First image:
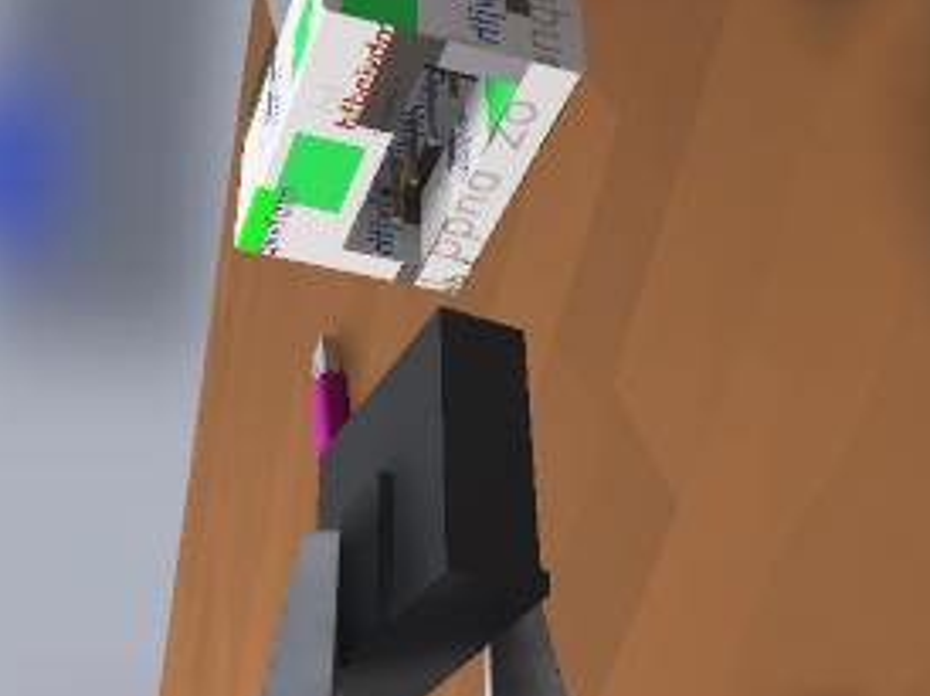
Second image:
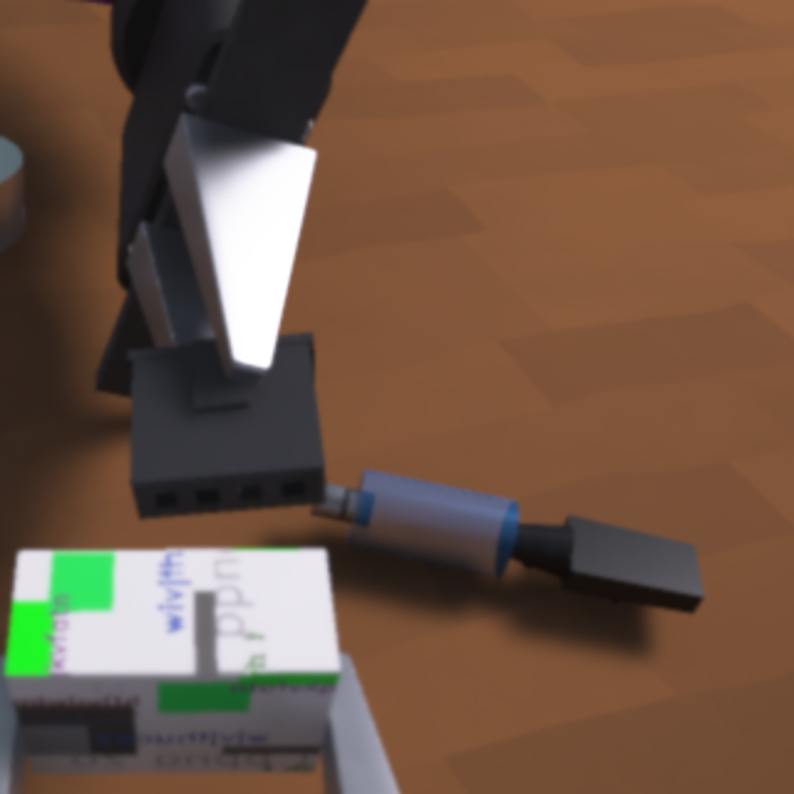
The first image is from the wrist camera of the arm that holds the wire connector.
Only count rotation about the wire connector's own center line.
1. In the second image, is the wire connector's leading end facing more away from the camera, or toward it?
toward
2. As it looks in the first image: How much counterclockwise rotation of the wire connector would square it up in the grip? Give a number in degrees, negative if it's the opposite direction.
25.9
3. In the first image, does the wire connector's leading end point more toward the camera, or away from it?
away
